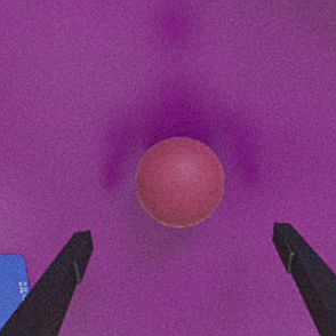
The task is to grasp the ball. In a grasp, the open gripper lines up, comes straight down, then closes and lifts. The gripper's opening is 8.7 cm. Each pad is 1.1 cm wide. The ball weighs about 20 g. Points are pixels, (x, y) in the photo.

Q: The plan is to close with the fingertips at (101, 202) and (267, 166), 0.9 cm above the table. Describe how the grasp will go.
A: It's held firmly, and lifts cleanly.
